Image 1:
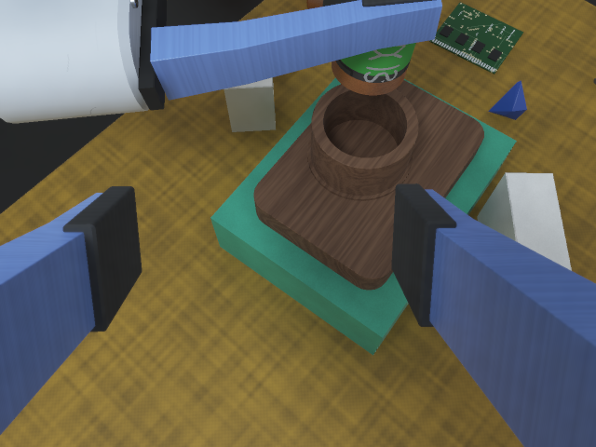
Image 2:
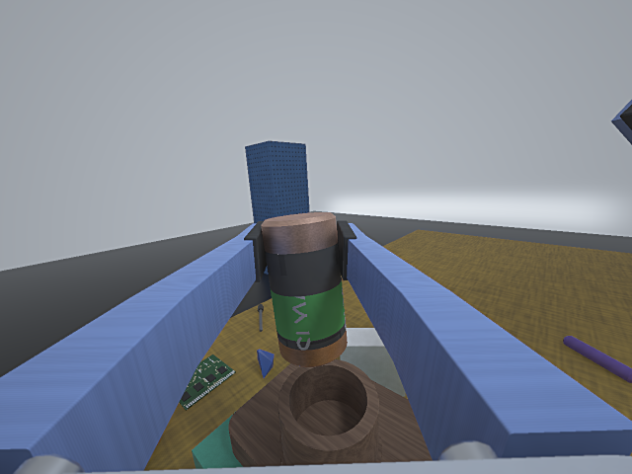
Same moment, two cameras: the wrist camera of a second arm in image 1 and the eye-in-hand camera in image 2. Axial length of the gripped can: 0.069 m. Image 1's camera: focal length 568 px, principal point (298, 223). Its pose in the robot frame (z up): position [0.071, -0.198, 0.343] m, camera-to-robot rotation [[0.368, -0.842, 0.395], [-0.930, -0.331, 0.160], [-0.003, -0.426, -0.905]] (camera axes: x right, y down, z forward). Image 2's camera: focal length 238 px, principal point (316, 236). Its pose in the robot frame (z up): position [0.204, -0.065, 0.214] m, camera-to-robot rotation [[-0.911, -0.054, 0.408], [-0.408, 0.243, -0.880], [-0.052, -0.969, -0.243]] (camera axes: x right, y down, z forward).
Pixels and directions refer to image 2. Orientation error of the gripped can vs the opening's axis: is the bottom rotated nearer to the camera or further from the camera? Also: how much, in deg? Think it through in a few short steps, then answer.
If it were straight, the gripped can would be seen about 51° from end-on
It's seen about 56° from end-on
Its upper end leans 56 - 51 = 5° further from the camera, so its bottom points nearer to the camera
Answer: 5° nearer

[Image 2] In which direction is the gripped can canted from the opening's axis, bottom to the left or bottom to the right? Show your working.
Bottom at (313, 345)
50 mm back along its center line: (302, 254)
If it were straight, that would be at (308, 256)
The difference has a component of 5.6 px to the left
At about 2.06 px/mm, that's 5.6 / 2.06 = 2.7 mm
Its upper end leans asin(2.7 / 50) = 3° that way, so its bottom points to the right
Answer: Right

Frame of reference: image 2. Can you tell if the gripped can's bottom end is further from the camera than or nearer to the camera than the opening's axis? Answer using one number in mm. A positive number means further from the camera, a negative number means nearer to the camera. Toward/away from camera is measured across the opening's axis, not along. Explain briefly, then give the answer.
Image 2: bottom at (313, 345), opening at (327, 395)
Image 1: bottom at (367, 69), opening at (365, 122)
Let g be the gap along the axis, d the offset away from image 2's camera, and s the offset to the right in image 2
s ≈ -6.2 mm
In image 2 it looks 21.9 mm out along the axis: 0.67 g + 0.74 d + 0.02 s = 21.9
In image 1 it looks -3.0 mm across the axis (right is positive): 0.97 d + 0.26 s = -3.0
Solving: g = 34.5 mm, d = -1.4 mm
Answer: -1.4
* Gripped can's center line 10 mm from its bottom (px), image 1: (371, 54)
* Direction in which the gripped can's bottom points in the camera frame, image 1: [-0.06, 0.48, 0.88]
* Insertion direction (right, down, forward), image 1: [0.00, 0.43, 0.90]
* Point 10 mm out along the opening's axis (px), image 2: (327, 380)
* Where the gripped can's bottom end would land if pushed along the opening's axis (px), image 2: (317, 398)
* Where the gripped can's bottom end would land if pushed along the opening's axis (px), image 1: (360, 112)

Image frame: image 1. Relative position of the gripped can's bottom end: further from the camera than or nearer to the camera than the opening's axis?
Further

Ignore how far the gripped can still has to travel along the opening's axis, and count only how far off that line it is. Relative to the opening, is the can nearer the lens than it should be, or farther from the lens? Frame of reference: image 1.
Farther
